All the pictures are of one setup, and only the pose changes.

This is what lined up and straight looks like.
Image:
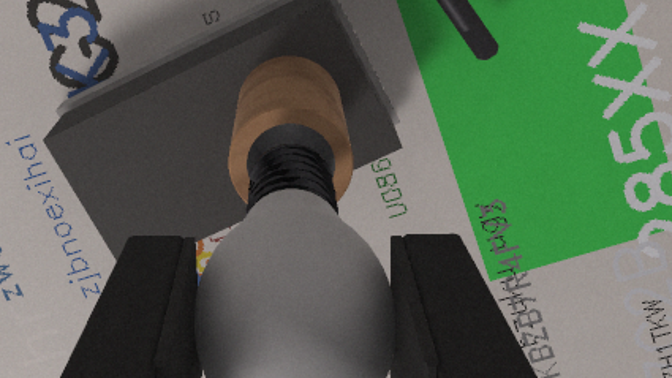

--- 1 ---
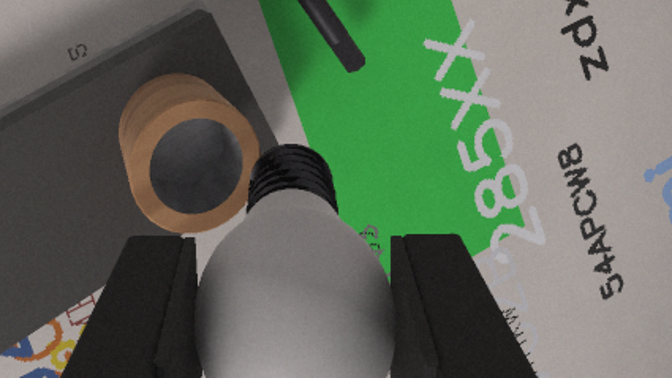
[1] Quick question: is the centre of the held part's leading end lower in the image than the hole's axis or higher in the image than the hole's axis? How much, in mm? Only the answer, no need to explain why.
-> 3.7 mm lower
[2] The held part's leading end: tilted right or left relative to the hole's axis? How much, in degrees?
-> 18° right
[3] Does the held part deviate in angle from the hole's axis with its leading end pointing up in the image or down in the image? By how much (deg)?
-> 12° up
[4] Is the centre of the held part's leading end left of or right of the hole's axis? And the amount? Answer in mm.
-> 18.4 mm right
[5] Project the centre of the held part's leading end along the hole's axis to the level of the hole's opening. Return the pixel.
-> (286, 175)

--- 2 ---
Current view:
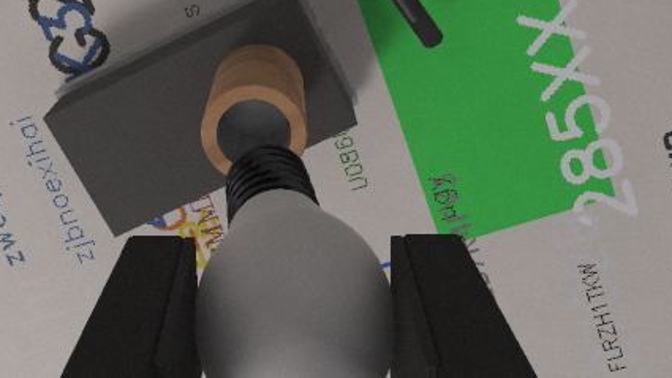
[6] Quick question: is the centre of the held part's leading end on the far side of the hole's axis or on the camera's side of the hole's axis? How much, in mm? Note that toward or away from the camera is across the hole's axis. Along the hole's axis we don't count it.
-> 4.8 mm to the camera's side
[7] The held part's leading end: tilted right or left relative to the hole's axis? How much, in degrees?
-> 8° left
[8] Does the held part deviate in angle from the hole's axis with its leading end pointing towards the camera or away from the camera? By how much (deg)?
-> 1° away
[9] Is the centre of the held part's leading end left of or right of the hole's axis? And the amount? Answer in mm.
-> 3.5 mm right
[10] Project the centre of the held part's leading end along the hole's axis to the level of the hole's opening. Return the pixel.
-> (269, 117)

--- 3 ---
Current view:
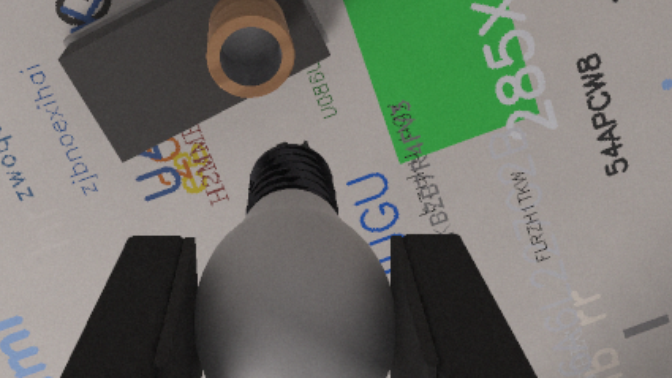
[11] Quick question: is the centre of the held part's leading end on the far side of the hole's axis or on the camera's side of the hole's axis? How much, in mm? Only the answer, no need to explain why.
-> 3.2 mm to the far side
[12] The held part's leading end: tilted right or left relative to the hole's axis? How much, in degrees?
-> 5° right
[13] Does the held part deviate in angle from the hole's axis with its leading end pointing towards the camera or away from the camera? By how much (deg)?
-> 1° away
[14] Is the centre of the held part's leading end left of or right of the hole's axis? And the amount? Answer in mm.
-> 5.0 mm right
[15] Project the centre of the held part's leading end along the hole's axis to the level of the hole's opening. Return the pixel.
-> (269, 64)

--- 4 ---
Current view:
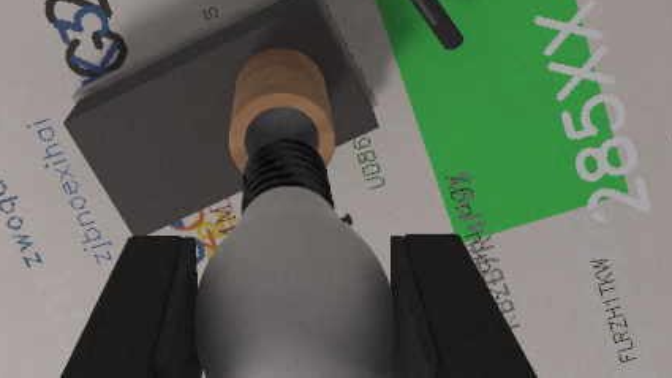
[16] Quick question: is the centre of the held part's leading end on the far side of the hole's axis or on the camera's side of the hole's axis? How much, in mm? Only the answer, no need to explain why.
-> 8.3 mm to the camera's side
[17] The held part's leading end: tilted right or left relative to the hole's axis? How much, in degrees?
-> 1° left
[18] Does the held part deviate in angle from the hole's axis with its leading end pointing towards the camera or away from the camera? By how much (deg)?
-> 1° towards
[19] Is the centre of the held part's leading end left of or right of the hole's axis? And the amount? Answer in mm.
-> 0.4 mm right
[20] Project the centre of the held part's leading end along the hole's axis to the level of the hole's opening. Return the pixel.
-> (282, 110)

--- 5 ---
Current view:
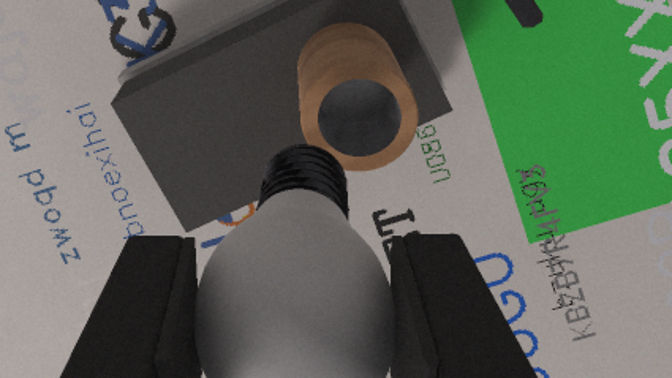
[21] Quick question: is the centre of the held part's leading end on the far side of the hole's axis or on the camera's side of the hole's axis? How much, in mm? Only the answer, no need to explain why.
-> 3.6 mm to the far side
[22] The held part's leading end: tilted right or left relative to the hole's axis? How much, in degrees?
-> 4° right
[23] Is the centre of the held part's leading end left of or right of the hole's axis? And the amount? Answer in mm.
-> 13.3 mm left
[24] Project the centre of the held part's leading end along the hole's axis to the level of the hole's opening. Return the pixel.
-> (302, 141)

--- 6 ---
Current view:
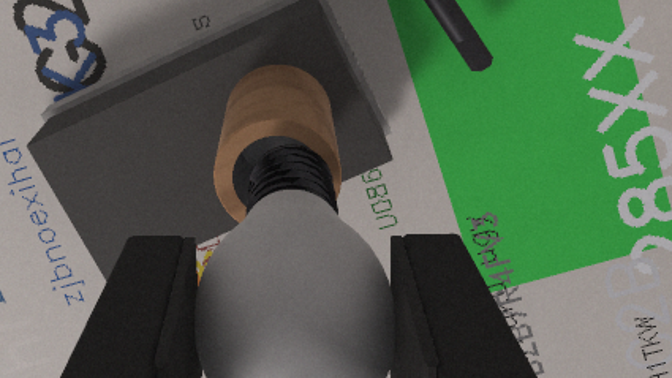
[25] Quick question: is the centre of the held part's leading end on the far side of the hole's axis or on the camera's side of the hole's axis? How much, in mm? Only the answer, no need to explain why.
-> 0.7 mm to the camera's side
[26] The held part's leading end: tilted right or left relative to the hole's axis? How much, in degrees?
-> 0°
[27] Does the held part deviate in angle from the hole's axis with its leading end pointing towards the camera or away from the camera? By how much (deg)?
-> 0°
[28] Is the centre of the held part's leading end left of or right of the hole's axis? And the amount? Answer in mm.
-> 2.7 mm right
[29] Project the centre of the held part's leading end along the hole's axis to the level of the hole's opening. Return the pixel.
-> (291, 174)

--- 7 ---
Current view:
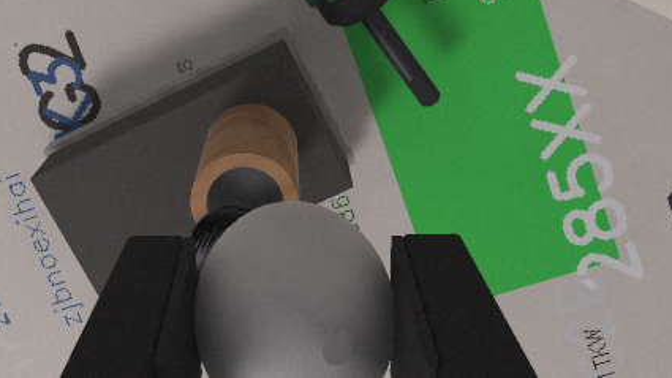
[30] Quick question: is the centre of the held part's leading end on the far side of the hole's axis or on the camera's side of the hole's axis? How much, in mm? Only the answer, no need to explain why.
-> 5.0 mm to the camera's side
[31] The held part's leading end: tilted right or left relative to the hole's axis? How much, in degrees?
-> 18° left
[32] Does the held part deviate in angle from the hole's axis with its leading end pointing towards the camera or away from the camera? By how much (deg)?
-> 23° away
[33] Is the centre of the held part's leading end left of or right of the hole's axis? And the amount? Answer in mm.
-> 2.6 mm left
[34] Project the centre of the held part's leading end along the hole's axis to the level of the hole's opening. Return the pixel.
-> (236, 182)
